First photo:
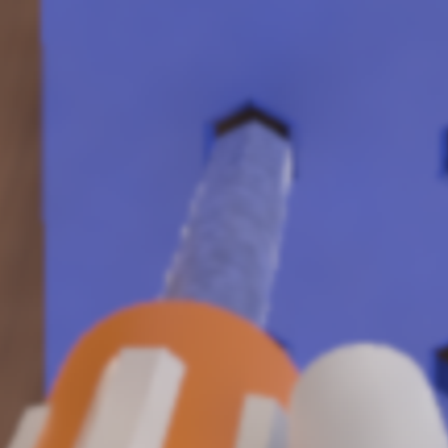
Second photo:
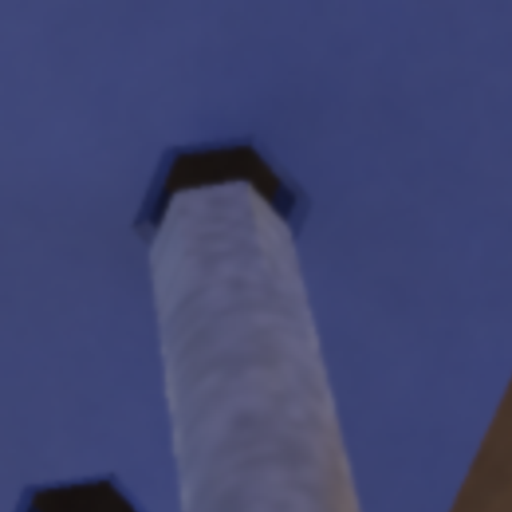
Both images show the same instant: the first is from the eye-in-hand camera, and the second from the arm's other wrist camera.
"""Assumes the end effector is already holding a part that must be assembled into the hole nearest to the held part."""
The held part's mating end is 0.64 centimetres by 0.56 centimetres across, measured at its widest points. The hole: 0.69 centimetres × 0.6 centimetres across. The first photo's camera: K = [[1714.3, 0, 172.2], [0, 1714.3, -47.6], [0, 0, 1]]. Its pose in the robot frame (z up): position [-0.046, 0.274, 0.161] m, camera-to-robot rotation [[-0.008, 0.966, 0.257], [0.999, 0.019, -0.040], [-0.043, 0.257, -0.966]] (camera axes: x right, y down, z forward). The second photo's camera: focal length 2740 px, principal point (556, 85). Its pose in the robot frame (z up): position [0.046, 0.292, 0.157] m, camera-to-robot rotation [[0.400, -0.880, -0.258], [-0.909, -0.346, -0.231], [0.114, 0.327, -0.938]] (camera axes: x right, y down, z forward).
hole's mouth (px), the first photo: (251, 149)
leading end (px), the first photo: (253, 160)
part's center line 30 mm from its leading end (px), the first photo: (203, 339)
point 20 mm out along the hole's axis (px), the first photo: (251, 262)
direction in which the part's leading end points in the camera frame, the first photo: [0.14, -0.23, 0.96]
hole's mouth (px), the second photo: (222, 214)
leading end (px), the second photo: (219, 237)
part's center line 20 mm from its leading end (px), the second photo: (260, 458)
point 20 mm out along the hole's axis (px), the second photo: (222, 401)
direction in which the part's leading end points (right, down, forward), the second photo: [-0.19, -0.38, 0.90]
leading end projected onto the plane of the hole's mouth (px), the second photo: (219, 216)
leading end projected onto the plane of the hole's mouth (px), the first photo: (253, 147)
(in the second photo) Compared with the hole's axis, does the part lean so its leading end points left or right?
left
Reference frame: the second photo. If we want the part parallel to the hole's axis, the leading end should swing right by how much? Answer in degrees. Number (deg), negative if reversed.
5
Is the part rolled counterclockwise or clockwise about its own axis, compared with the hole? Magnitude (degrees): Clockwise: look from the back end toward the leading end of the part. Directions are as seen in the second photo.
0 degrees
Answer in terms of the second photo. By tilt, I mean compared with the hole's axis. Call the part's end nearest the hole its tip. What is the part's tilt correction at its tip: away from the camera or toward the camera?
The tip needs 3° away from the camera.
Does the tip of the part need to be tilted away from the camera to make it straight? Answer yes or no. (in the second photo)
yes
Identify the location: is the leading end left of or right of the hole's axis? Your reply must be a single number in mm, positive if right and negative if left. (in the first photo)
0.1
